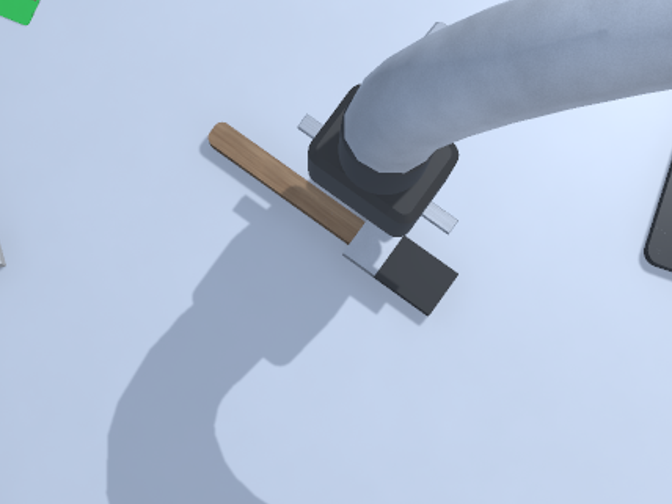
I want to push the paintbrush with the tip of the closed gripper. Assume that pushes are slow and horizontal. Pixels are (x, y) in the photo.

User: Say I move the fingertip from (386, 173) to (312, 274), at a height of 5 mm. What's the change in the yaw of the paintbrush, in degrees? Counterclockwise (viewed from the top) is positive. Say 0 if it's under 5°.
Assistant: -26
